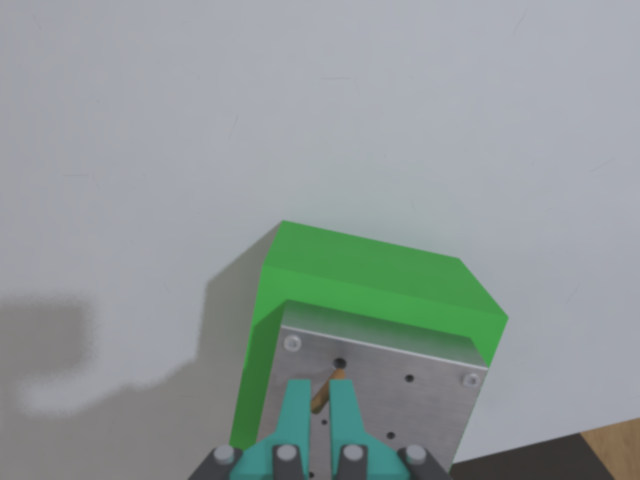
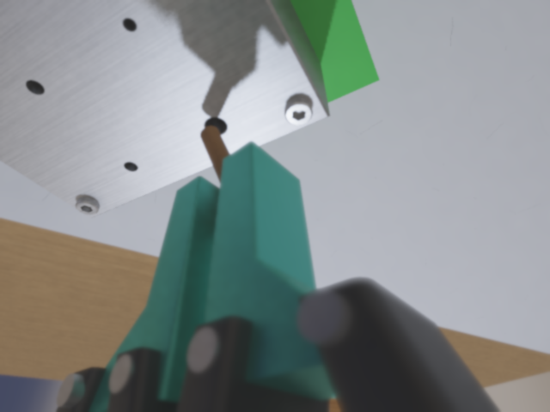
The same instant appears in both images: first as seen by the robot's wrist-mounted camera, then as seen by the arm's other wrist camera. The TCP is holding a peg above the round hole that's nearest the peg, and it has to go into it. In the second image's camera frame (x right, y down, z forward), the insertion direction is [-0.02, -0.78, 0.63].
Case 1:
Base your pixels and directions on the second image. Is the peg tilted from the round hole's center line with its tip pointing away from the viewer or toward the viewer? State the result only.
Away
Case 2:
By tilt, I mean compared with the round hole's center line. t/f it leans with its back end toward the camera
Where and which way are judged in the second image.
true
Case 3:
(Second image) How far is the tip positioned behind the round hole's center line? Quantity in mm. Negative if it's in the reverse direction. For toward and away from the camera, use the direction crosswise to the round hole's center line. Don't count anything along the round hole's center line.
-0.9
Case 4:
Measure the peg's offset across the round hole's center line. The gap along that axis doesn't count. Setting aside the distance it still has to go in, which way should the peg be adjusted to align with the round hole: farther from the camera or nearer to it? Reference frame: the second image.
Farther
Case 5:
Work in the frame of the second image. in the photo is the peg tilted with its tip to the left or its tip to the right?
left
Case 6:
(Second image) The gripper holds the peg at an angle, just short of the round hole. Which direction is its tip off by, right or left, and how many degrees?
Left, 20 degrees
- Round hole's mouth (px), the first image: [339, 364]
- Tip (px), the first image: [339, 374]
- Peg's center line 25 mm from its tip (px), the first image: [316, 405]
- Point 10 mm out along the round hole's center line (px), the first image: [340, 380]
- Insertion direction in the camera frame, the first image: [0.03, -0.30, 0.95]
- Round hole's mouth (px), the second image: [215, 126]
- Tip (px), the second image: [209, 134]
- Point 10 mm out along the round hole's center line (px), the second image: [212, 156]
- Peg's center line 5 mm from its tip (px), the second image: [215, 147]
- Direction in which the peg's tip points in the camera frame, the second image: [-0.37, -0.69, 0.62]
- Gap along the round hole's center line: 4.1 mm
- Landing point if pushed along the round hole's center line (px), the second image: [211, 122]
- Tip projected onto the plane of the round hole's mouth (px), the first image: [339, 367]
